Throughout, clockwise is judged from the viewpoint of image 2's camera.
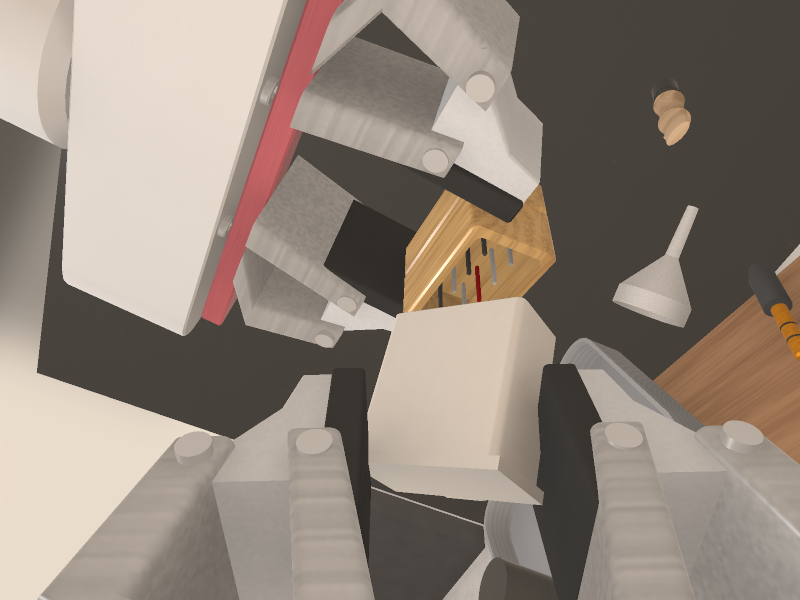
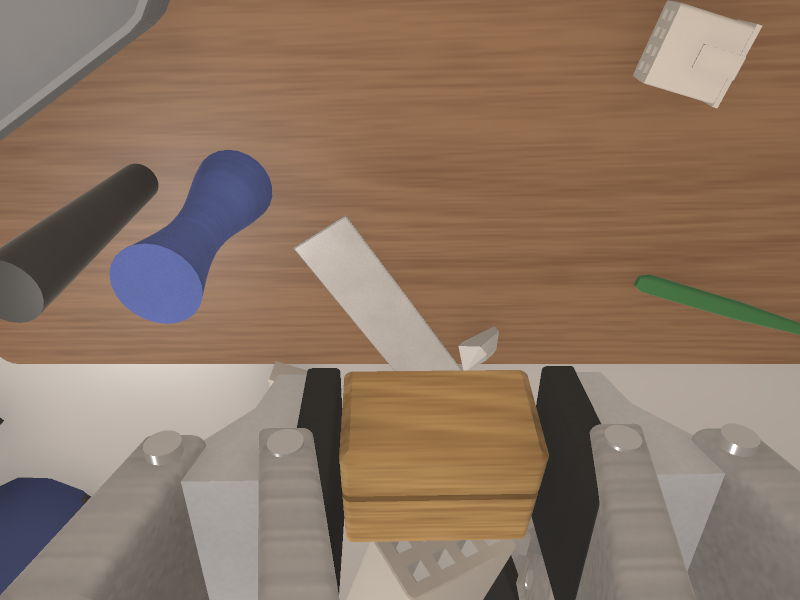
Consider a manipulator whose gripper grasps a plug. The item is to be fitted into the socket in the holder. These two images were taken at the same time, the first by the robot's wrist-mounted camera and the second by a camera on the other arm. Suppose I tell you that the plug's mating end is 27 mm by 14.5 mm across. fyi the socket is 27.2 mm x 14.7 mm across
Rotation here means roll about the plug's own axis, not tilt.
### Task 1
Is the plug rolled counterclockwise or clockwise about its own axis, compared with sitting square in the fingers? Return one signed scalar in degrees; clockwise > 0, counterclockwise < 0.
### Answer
35
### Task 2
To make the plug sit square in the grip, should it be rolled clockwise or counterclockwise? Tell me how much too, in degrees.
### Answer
Counterclockwise, 35°
